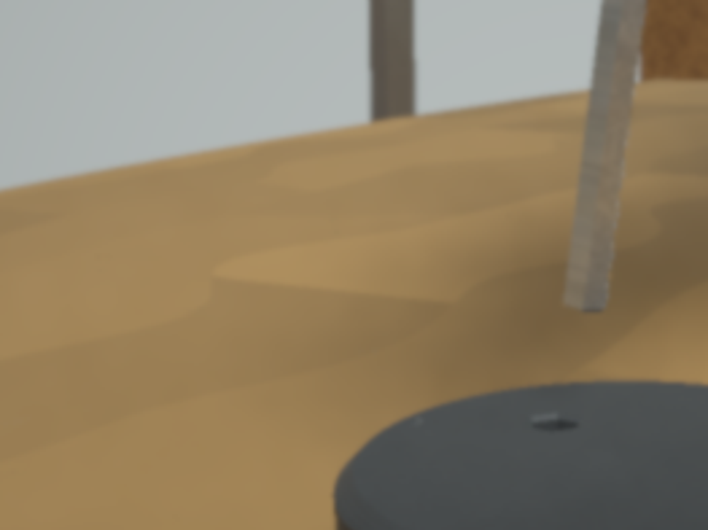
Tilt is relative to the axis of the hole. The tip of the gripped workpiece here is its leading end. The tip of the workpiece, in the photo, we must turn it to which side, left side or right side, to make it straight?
right

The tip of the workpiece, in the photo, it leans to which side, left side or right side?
left

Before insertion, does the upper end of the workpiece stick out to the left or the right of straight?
right

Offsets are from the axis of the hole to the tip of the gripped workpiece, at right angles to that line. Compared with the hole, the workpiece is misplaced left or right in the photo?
Right

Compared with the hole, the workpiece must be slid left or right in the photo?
Left

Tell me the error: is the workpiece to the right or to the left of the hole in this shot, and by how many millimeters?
To the right, 3 millimeters

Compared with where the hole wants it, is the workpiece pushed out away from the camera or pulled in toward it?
Pushed out
